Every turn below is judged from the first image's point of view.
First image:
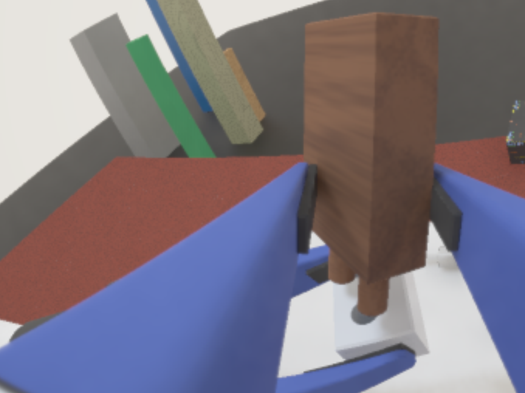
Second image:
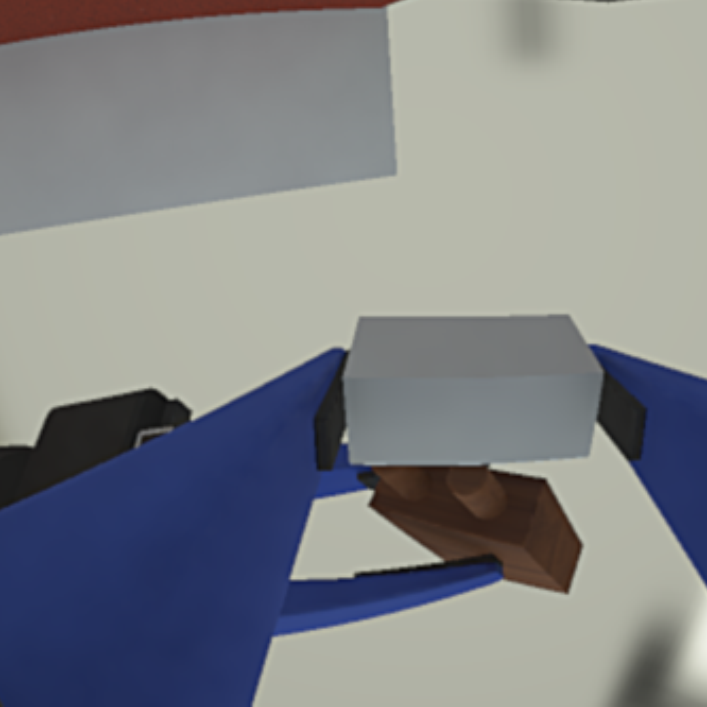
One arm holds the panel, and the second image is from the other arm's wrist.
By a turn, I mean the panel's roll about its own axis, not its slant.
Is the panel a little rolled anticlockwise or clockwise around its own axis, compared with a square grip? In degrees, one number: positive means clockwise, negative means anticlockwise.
-26
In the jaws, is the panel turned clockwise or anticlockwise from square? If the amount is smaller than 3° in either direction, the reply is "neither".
anticlockwise
